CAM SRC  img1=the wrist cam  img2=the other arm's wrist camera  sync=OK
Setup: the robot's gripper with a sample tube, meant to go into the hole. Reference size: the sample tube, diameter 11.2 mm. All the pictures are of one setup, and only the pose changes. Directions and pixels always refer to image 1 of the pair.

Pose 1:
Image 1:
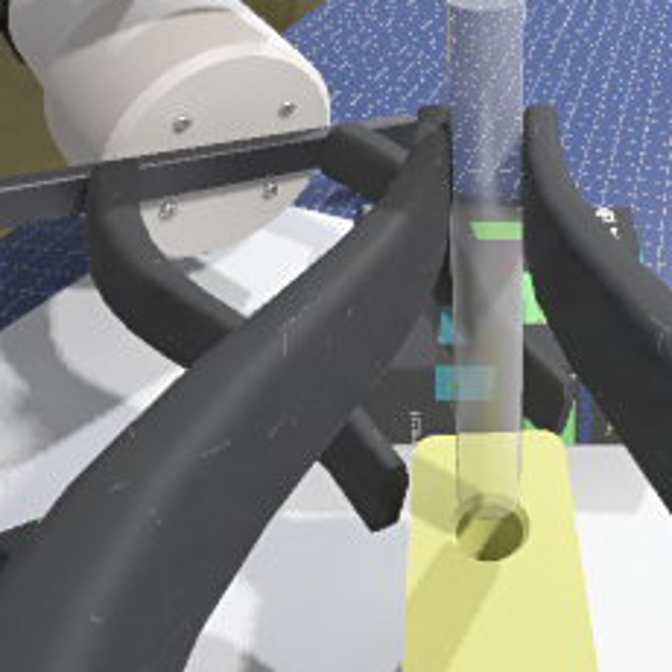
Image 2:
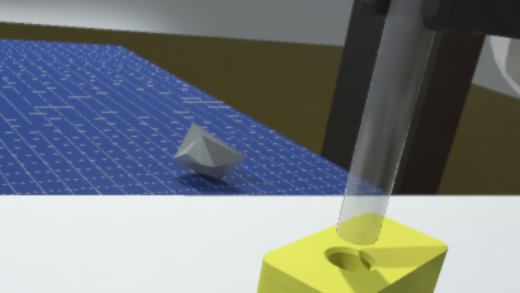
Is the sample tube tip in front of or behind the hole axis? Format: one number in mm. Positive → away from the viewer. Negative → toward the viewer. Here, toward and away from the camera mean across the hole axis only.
0.0
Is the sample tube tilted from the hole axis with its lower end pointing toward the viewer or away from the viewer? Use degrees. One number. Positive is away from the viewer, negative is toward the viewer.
0
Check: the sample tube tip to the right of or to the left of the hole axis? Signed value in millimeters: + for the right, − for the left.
0.0

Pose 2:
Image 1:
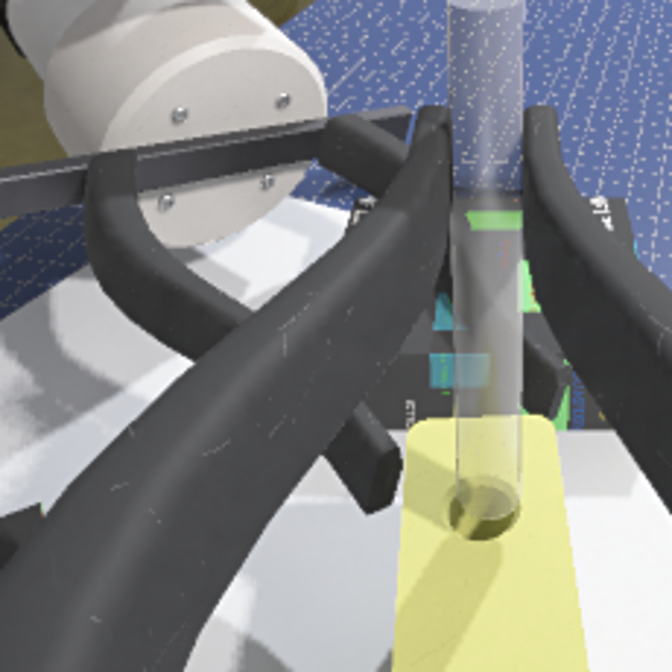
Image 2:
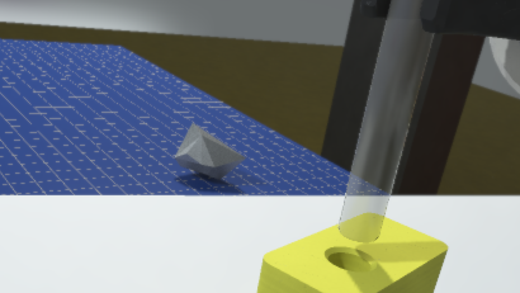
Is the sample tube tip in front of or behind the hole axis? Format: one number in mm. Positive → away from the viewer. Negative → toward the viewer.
-3.4
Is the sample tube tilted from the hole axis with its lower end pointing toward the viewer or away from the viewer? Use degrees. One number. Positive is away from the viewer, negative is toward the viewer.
0
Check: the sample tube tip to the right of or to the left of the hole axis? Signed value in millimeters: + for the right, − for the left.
1.5

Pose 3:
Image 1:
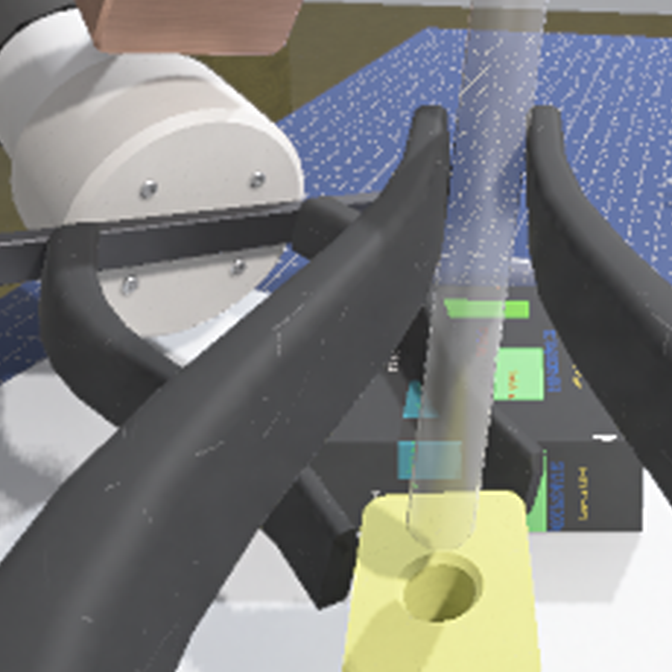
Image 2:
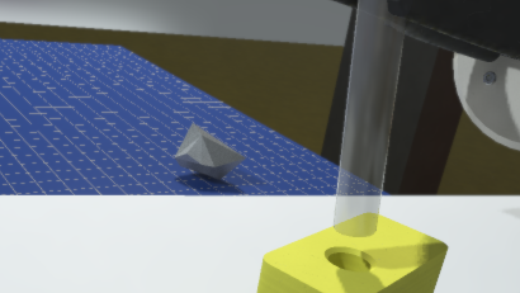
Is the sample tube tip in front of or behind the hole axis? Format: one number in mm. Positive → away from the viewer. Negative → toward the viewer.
1.9
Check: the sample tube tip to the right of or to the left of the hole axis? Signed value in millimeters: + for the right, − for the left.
0.1

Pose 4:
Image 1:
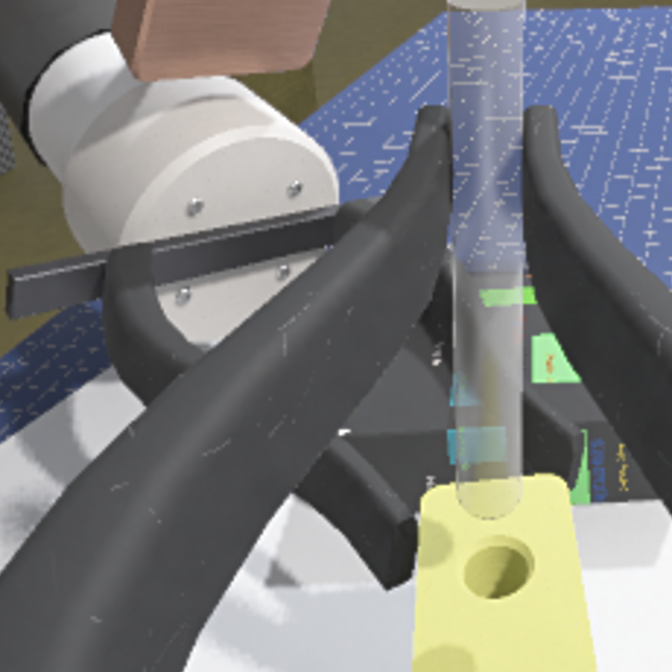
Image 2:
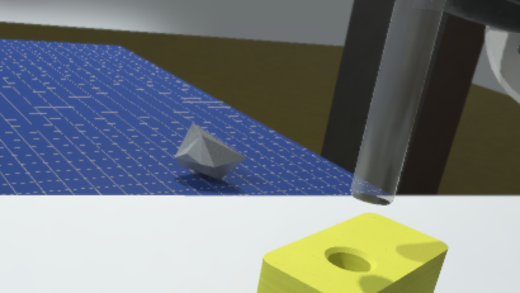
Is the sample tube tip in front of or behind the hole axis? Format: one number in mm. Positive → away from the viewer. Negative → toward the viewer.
-3.0
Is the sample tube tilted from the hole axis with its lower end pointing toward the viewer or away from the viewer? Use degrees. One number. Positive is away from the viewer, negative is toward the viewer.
6

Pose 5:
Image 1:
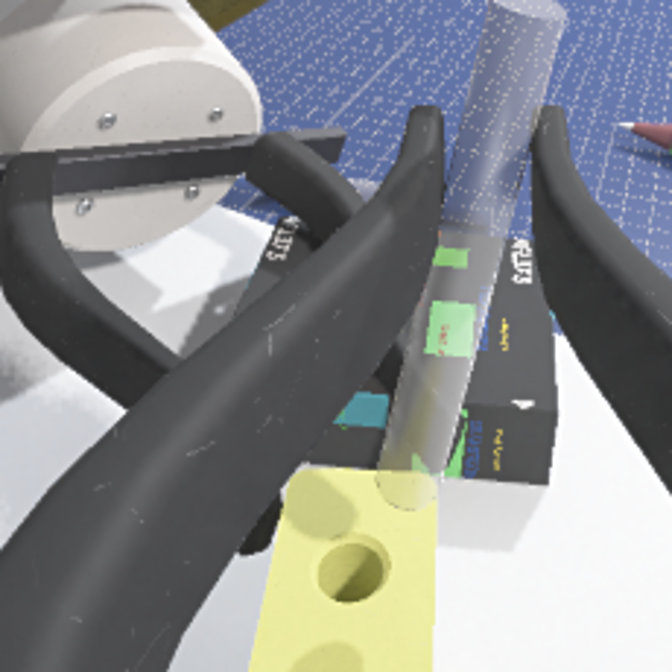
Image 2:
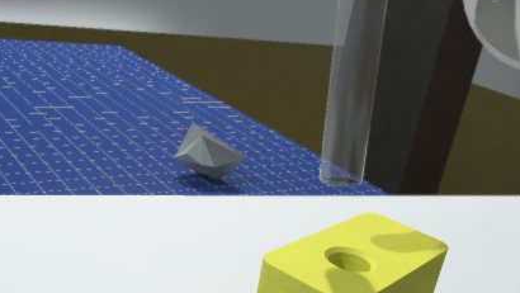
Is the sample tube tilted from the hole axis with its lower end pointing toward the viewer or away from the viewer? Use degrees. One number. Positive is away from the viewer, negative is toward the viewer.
1
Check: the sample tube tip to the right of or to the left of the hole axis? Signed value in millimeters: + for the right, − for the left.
8.5

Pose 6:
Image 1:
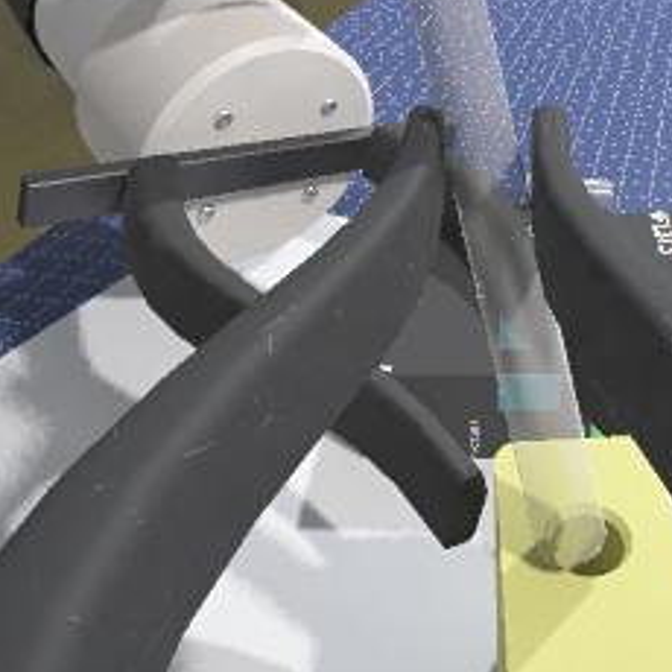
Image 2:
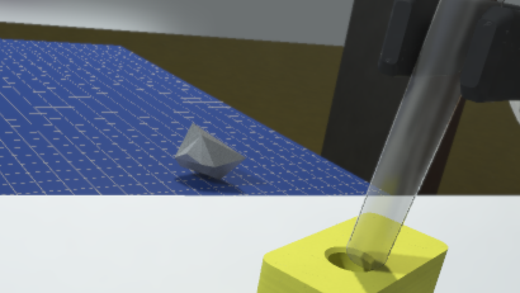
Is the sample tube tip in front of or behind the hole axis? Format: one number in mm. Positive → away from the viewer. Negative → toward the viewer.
-2.9
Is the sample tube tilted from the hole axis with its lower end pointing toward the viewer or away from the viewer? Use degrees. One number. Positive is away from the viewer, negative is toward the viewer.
-11
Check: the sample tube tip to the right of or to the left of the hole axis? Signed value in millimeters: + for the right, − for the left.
-2.4
